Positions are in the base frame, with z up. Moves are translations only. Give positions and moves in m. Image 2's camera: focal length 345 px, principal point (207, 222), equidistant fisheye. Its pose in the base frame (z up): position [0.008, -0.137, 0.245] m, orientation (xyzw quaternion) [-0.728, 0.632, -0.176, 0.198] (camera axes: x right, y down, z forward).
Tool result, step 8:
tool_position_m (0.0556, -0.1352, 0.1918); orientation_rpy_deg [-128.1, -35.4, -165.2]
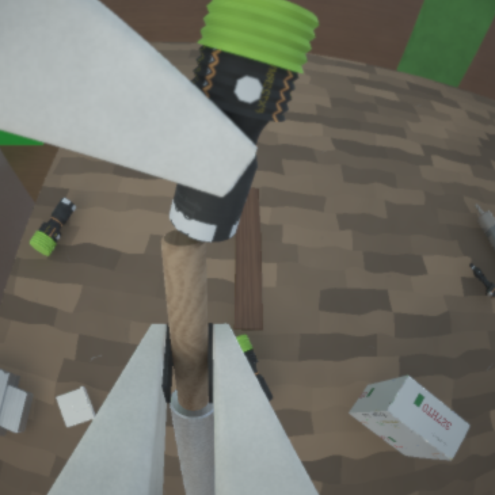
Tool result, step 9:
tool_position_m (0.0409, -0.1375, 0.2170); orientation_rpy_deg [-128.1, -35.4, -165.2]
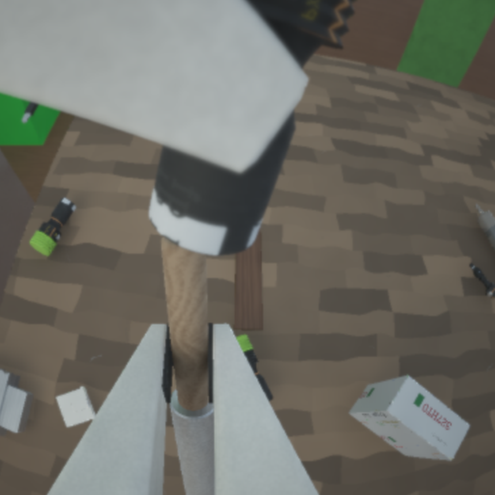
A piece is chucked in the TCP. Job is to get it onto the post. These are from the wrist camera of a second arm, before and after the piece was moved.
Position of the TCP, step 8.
(0.0556, -0.1352, 0.1918)
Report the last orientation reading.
[-128.1, -35.4, -165.2]
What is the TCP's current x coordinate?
0.0409
